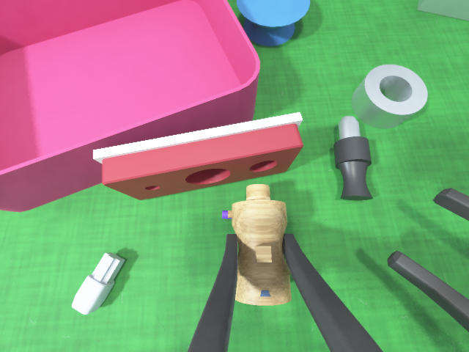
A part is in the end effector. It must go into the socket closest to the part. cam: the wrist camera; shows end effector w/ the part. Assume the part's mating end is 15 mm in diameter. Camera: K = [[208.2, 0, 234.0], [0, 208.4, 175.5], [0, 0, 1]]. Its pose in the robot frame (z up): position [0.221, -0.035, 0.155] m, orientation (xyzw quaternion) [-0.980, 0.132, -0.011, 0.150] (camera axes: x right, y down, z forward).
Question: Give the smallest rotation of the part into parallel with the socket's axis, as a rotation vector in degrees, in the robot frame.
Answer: [0, 0, 11]
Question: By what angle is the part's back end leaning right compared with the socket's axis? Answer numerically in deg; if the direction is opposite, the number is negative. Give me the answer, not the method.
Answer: -10.7
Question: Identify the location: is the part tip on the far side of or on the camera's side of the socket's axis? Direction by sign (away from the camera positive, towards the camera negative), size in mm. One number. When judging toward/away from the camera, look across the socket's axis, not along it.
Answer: 1
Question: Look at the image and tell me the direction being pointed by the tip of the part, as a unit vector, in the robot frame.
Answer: [0.26, 0.97, -0.01]
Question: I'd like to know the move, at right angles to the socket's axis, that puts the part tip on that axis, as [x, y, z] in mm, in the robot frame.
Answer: [6.2, -0.4, 2.4]
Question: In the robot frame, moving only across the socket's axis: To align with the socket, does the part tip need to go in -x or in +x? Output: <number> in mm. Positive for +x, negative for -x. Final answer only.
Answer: 6
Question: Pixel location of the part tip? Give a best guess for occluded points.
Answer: (257, 186)
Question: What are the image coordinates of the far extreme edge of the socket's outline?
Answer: (263, 170)
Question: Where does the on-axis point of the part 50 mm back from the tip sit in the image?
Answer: (261, 271)
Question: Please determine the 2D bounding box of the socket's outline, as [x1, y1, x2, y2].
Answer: [250, 161, 276, 171]
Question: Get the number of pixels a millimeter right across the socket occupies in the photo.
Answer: 1.6
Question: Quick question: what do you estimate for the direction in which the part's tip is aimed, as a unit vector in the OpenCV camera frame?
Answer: [0.00, -0.95, 0.30]
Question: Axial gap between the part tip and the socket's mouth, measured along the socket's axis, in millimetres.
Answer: 12 mm
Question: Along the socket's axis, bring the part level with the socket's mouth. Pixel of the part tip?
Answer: (253, 169)
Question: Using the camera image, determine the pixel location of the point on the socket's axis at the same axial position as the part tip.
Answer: (267, 184)
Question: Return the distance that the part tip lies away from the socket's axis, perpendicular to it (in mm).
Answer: 7 mm
